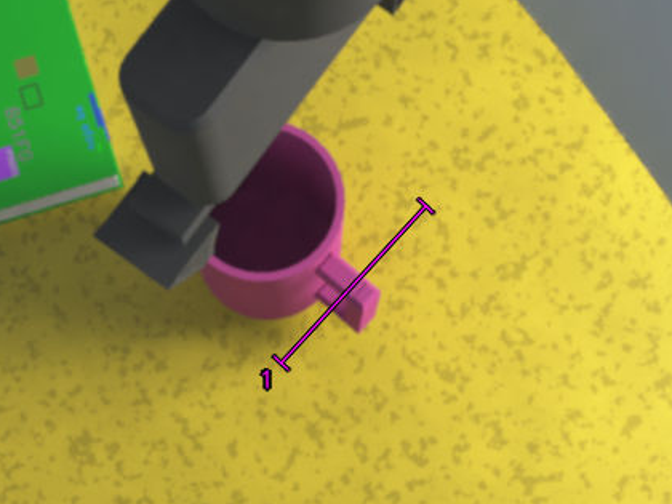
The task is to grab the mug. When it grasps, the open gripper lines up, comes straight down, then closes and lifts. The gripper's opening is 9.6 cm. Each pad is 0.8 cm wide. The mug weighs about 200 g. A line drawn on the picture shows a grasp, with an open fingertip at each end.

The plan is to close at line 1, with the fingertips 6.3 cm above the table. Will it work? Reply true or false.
true
